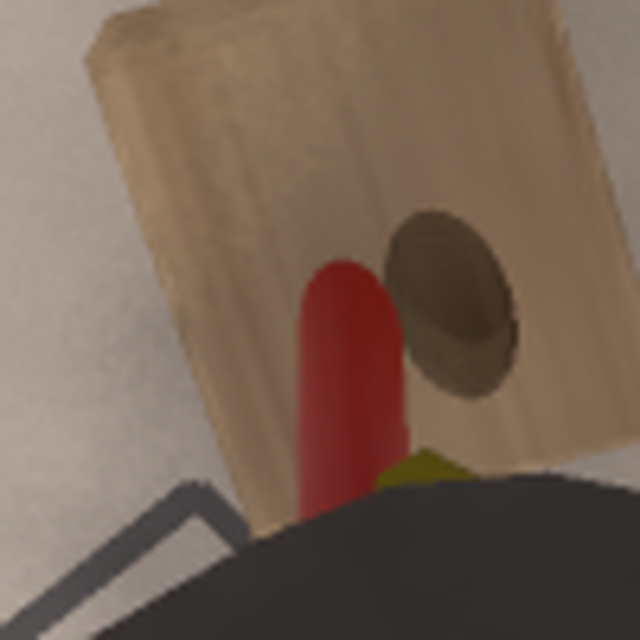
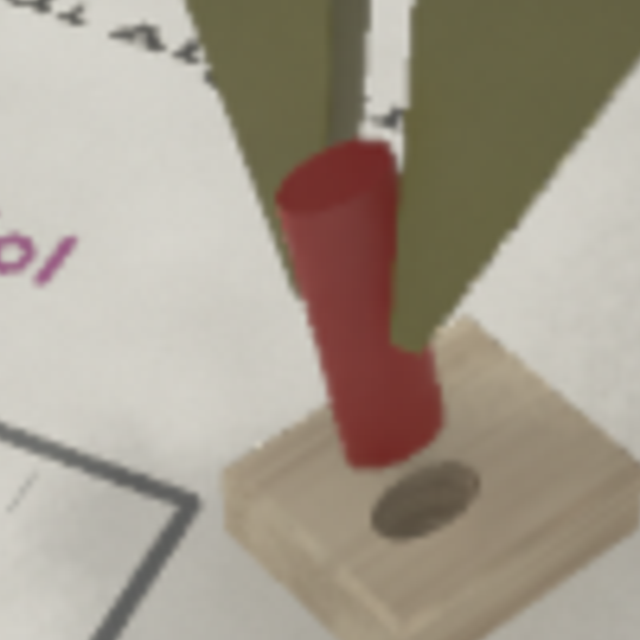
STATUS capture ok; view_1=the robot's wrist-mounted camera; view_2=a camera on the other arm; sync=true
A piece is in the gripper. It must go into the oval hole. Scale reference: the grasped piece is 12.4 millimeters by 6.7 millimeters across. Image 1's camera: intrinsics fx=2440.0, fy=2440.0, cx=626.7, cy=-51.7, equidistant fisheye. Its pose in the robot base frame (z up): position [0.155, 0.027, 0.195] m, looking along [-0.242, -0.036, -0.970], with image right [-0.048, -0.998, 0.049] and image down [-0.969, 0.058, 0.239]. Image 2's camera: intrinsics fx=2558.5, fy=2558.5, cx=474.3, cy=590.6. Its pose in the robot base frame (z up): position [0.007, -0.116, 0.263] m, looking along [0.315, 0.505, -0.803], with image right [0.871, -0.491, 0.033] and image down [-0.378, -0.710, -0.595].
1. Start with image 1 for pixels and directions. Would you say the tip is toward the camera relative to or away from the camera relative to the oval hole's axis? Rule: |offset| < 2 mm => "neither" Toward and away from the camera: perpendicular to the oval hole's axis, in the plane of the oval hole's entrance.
neither
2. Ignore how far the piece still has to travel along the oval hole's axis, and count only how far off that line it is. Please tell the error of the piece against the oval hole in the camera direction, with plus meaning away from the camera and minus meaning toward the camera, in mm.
+1 mm
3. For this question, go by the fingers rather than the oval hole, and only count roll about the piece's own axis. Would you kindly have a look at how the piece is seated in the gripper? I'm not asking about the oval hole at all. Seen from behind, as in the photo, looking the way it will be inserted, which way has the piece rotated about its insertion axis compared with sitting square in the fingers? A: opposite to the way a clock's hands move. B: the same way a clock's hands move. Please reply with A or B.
B
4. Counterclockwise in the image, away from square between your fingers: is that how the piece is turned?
No
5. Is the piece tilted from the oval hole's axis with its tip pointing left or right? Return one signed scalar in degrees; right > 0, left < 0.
-5
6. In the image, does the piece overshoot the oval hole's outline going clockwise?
Yes.
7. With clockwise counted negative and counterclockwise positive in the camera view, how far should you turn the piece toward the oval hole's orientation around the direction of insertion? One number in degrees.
+10°
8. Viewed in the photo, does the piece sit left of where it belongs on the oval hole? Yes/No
Yes
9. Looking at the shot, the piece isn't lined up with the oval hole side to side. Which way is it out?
Left
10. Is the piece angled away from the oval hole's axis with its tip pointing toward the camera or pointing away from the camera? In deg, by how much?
10 deg toward
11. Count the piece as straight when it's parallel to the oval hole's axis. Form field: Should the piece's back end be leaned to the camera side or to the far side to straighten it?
The back end should be leaned 10° to the camera side.
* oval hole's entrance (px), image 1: [451, 306]
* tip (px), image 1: [351, 340]
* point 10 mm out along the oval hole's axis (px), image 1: [448, 366]
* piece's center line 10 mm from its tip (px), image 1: [353, 428]
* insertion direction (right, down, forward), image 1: [-0.05, -0.24, 0.97]
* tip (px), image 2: [395, 436]
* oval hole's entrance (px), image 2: [425, 500]
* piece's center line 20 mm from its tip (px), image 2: [371, 331]
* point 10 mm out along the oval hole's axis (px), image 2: [427, 441]
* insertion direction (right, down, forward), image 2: [-0.03, 0.59, 0.80]
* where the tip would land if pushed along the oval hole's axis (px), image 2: [394, 461]
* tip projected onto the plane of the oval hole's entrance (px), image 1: [355, 315]
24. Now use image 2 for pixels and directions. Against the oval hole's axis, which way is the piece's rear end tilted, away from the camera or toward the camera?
toward
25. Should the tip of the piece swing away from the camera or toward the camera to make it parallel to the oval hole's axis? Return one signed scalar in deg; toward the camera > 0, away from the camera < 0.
8
